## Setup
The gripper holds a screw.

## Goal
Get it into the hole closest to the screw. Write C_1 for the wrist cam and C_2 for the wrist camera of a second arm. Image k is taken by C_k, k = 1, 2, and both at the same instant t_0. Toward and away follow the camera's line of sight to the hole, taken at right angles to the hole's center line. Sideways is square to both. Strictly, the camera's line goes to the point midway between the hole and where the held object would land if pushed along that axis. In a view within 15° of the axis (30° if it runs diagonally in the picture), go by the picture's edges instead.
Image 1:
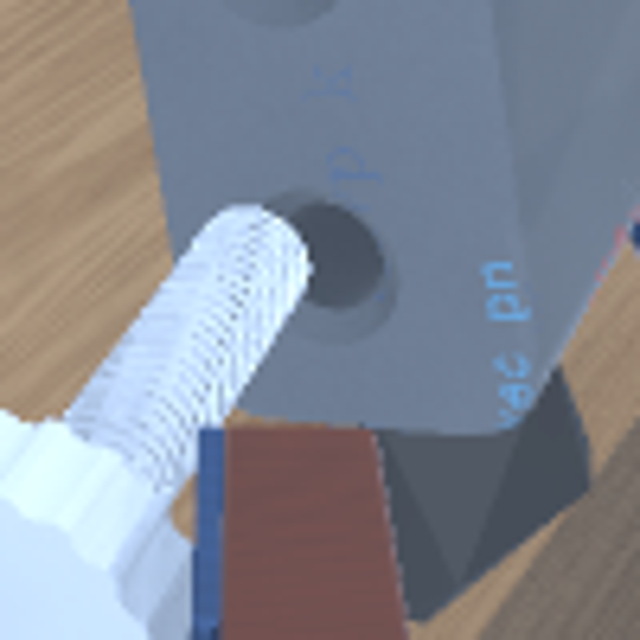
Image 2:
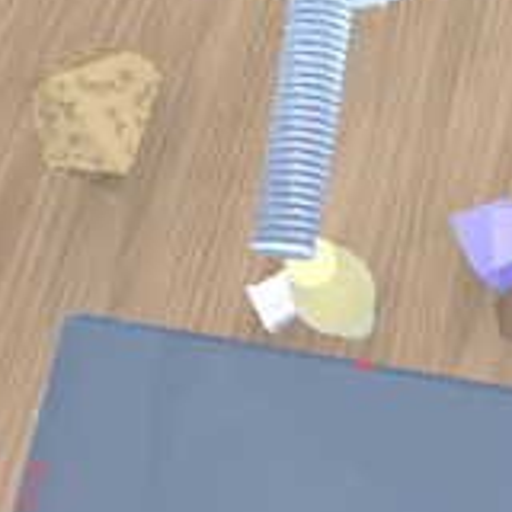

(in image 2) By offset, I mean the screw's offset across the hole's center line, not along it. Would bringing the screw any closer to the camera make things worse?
Yes
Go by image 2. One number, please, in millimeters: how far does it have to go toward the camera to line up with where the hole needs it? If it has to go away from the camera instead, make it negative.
-3.9 mm
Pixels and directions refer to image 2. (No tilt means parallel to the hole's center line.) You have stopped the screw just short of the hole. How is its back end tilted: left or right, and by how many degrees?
Left, 4°
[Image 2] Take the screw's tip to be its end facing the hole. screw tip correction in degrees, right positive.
-4
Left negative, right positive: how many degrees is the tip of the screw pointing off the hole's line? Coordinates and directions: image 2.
4°
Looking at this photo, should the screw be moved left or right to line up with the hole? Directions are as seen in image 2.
It should be moved left.
